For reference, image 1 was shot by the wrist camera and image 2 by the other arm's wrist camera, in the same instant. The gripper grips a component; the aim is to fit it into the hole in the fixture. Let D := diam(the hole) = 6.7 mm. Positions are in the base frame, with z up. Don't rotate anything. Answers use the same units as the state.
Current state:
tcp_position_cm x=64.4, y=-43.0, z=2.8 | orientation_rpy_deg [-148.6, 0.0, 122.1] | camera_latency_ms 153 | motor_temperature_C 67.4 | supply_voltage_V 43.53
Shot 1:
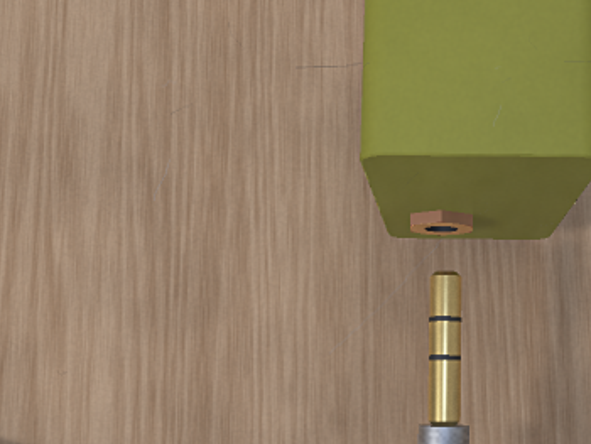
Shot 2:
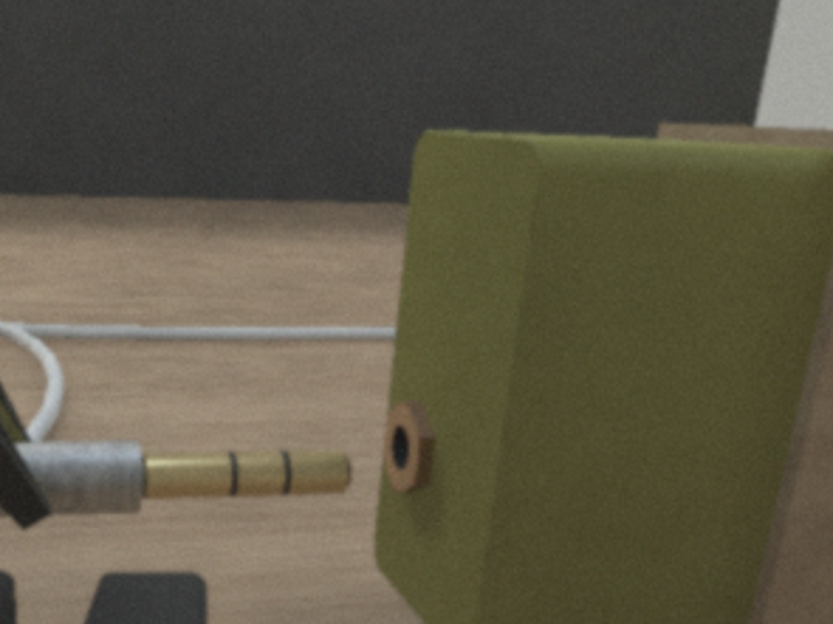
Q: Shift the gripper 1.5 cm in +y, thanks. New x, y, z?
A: x=64.4, y=-41.5, z=2.8
